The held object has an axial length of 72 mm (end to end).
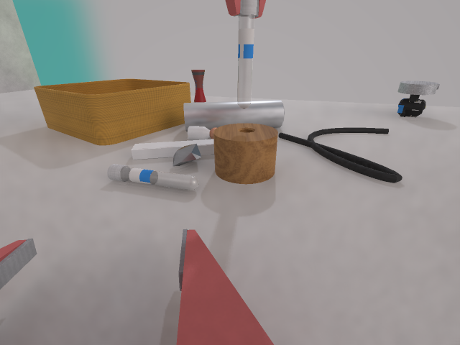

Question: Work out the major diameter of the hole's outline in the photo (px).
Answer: 15 px
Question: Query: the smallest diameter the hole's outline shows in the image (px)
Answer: 4 px
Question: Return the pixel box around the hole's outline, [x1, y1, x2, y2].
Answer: [239, 128, 253, 132]
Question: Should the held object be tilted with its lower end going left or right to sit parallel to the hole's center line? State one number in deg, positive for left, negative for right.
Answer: -1
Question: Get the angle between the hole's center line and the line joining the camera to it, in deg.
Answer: 74°
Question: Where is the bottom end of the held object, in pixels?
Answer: [244, 108]
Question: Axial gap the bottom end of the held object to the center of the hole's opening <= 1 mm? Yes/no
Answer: no
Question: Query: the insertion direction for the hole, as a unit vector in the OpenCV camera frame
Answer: [0.01, 0.90, 0.44]
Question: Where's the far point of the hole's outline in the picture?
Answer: [246, 128]
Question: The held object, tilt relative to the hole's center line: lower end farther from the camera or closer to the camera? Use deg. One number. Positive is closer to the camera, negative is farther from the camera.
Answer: -3
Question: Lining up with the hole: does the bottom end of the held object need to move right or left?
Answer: right
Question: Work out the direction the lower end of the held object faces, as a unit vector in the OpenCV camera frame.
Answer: [0.00, 0.88, 0.48]
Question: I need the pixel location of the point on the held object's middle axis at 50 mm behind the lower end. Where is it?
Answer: [246, 34]
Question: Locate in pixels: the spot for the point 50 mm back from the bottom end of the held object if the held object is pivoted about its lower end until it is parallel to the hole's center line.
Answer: [245, 34]
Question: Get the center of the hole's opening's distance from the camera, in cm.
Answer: 19.3 cm
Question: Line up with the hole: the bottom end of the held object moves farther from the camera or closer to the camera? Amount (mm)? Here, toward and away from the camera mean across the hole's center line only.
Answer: Hard to tell from this view: somewhere between 7.0 mm closer and 6.0 mm farther. A closer look or another angle would help.
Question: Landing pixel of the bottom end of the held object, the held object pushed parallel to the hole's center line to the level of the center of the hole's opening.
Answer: [243, 129]
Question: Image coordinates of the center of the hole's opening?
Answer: [246, 130]
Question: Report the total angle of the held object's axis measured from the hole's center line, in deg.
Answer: 3°
